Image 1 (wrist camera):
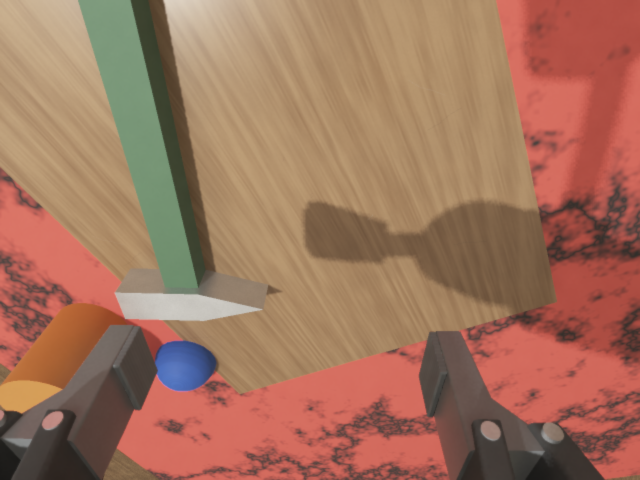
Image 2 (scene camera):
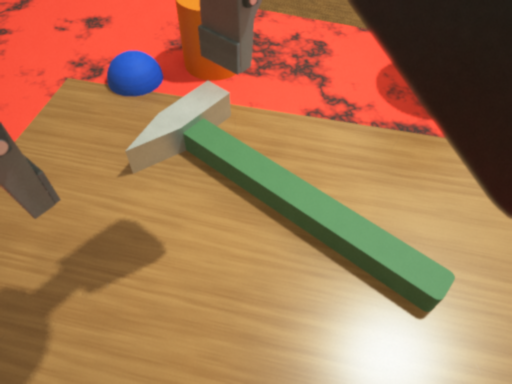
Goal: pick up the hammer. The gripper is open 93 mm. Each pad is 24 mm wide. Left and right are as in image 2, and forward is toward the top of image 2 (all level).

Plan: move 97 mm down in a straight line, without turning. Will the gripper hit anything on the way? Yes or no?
No
